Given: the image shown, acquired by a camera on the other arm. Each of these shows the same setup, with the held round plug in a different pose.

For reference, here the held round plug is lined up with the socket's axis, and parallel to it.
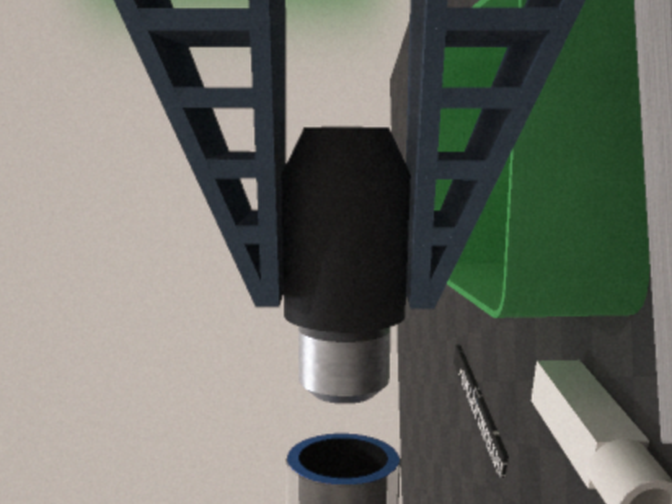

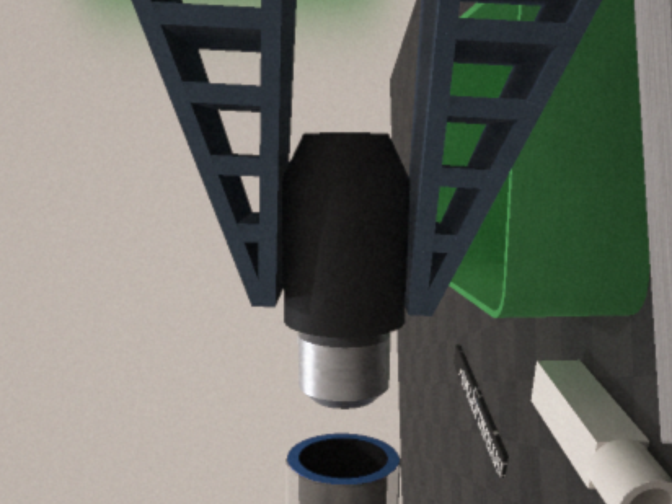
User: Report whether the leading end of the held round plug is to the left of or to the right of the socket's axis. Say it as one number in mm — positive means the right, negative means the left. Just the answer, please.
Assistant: 0.0

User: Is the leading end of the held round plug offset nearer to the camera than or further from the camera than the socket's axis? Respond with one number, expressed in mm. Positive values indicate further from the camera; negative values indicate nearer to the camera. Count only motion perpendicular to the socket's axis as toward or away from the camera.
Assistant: -0.2
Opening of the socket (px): x=343, y=457
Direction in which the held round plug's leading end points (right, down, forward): [0.00, 0.95, 0.32]

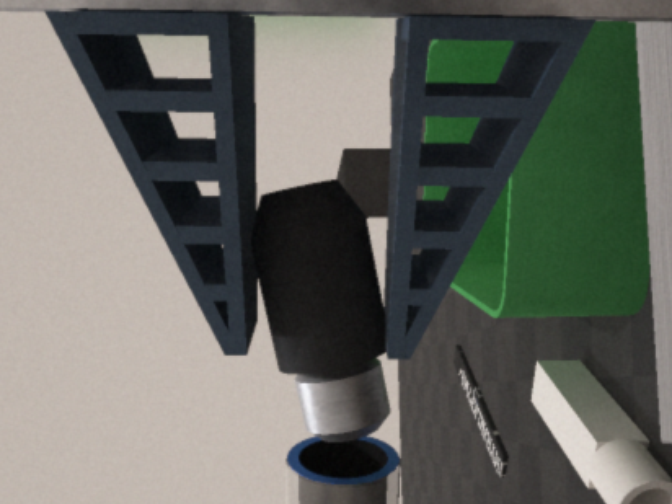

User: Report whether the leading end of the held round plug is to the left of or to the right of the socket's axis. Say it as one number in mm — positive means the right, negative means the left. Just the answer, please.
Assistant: 1.3

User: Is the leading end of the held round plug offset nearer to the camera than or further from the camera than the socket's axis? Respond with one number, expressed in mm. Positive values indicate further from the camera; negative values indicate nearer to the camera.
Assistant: 2.4
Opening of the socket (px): x=343, y=457
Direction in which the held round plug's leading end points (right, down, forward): [0.20, 0.96, 0.19]

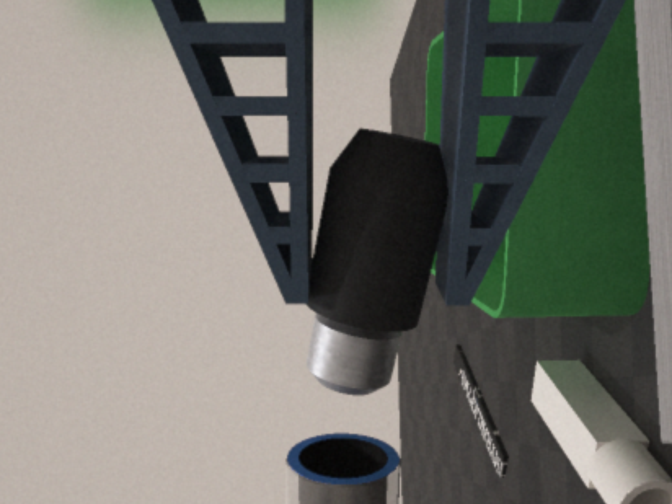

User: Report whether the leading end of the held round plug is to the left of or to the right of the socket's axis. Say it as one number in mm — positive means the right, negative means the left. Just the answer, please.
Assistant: 0.4

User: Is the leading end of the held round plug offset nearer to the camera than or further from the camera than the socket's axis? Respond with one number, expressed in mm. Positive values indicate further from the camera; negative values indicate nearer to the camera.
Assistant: 6.5
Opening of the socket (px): x=343, y=457
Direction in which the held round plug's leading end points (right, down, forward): [-0.19, 0.92, 0.35]
